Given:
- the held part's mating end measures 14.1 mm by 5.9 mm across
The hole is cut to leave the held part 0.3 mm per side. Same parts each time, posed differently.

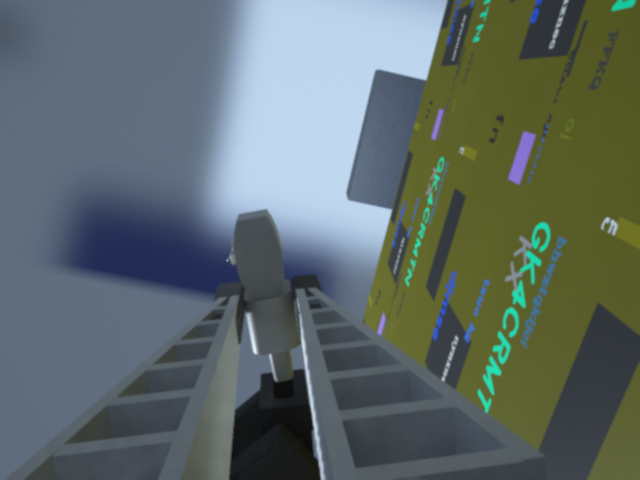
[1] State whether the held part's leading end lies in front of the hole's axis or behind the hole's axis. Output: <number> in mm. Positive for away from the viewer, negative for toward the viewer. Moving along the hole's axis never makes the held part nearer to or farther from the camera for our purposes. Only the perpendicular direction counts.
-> +2.1
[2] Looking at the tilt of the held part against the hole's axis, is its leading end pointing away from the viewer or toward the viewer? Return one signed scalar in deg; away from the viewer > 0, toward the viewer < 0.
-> 0
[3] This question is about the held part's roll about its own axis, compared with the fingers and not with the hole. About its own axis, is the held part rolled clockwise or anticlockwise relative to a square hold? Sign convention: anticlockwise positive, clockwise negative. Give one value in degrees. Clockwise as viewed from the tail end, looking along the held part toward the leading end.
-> 0
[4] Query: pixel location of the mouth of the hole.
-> [283, 386]
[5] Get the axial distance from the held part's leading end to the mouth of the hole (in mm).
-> 4.4 mm

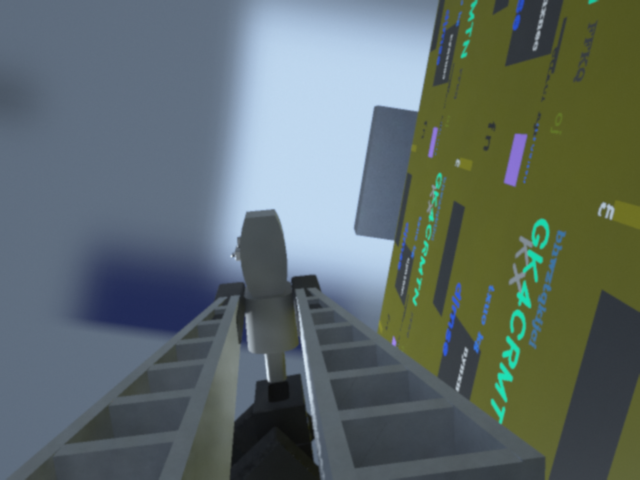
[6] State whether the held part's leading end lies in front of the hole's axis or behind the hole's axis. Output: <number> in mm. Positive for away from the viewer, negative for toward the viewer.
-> +7.5
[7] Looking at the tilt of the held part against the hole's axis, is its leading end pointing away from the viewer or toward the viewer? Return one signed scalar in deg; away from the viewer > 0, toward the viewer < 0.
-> +5
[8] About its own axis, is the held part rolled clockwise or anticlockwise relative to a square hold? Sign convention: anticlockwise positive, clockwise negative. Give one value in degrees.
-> 0
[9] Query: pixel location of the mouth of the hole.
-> [278, 391]
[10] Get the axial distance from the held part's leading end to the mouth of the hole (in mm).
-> 3.2 mm

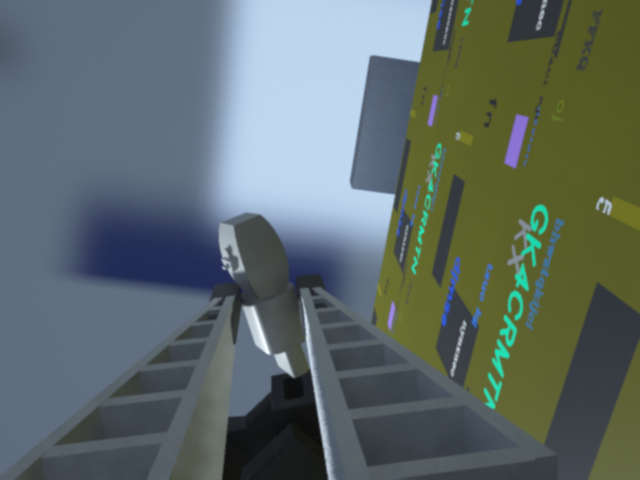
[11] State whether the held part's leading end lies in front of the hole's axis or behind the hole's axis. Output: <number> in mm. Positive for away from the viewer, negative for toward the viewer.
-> -1.6
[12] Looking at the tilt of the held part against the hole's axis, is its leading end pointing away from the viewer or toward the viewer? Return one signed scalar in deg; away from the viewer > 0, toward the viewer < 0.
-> +1
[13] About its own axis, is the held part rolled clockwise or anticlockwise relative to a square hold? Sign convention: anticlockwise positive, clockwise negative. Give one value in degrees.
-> +24
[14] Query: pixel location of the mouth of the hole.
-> [293, 387]
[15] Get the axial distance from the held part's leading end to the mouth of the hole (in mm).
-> 7.6 mm

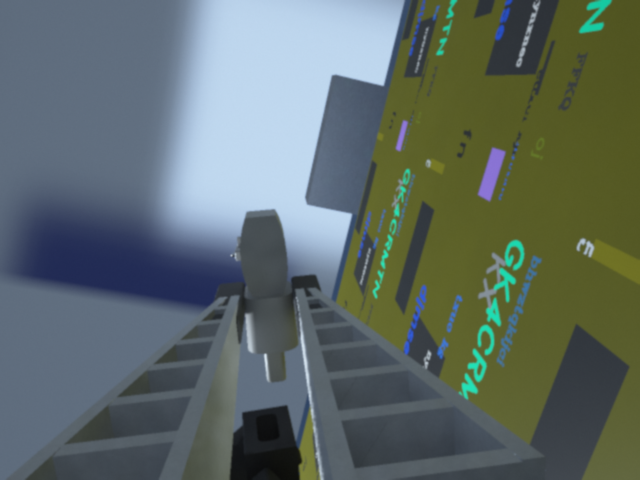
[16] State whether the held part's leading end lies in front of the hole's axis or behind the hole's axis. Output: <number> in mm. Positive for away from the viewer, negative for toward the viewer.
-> +10.7
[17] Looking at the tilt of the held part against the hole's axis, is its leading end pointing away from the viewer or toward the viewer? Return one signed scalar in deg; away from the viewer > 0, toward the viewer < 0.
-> 0
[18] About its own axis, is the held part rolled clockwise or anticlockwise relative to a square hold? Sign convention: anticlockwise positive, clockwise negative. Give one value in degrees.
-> 0
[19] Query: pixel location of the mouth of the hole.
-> [267, 427]
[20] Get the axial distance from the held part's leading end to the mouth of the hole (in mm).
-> 12.0 mm

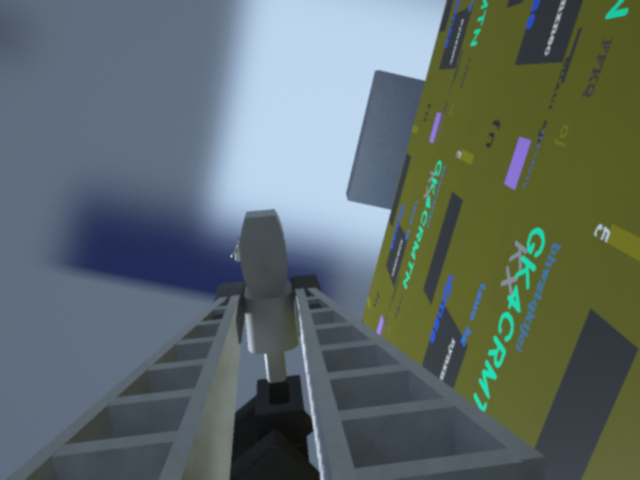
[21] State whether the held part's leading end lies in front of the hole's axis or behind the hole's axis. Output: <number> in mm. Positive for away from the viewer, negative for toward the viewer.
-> 0.0
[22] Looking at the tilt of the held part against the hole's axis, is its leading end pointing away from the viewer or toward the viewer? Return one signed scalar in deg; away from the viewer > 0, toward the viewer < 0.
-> 0
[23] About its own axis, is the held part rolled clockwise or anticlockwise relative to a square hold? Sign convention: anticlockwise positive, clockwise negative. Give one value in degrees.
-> 0
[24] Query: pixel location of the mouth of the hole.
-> [279, 392]
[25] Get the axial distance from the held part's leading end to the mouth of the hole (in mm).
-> 7.2 mm

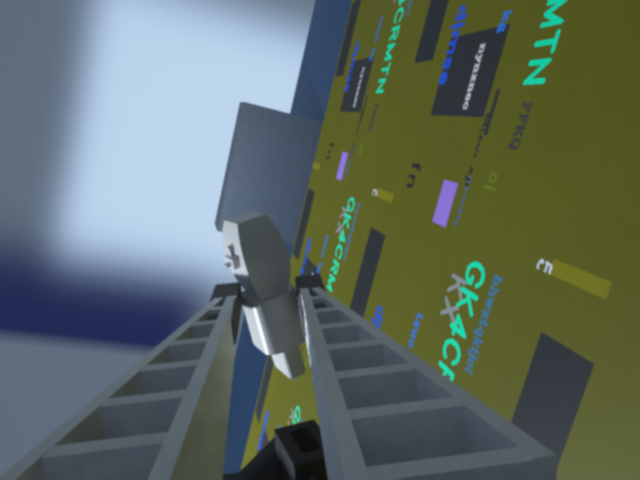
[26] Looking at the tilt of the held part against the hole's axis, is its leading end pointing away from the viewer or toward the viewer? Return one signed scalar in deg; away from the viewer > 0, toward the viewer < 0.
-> +4
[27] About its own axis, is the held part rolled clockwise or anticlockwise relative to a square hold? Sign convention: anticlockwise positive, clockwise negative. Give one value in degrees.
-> +22
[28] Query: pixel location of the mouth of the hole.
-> [304, 439]
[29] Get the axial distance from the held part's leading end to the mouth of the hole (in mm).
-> 24.8 mm

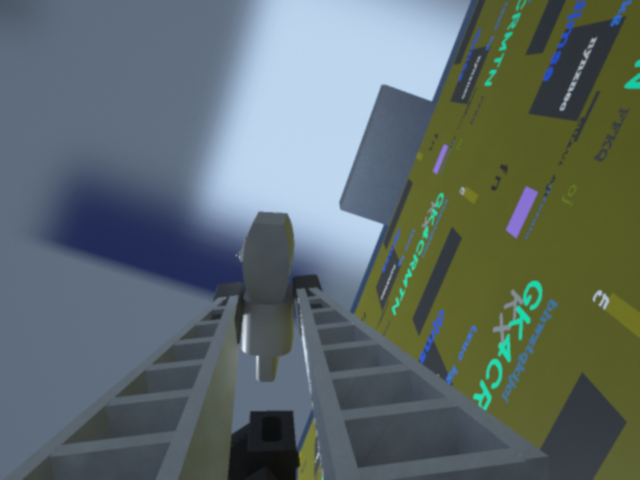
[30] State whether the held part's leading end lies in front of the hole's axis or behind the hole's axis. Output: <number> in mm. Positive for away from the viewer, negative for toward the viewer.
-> +4.5
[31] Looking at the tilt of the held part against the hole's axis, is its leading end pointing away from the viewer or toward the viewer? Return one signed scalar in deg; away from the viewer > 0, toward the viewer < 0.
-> +7
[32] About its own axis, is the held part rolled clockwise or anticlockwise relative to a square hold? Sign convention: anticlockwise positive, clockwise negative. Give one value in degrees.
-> -8
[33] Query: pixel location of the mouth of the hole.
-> [271, 428]
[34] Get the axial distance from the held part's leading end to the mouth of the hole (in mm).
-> 18.0 mm

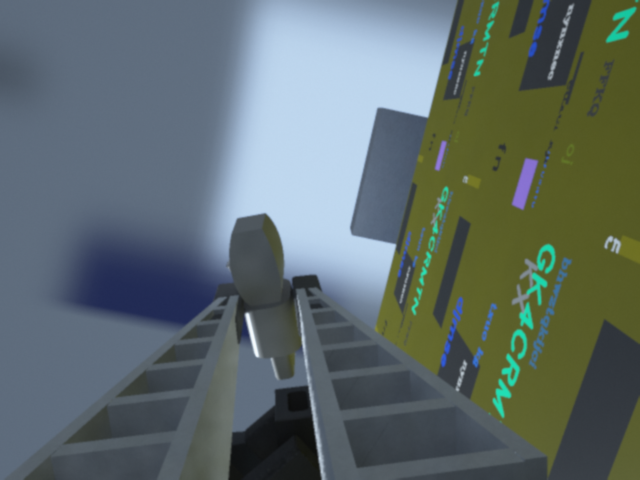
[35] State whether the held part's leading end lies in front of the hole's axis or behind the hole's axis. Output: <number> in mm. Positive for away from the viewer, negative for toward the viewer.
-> +4.4
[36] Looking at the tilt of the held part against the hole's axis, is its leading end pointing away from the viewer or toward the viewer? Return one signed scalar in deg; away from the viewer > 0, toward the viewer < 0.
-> +14
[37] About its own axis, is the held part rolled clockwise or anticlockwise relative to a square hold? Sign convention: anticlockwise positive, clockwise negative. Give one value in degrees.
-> -6
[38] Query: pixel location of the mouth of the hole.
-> [297, 400]
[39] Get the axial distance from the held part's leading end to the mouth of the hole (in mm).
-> 10.2 mm
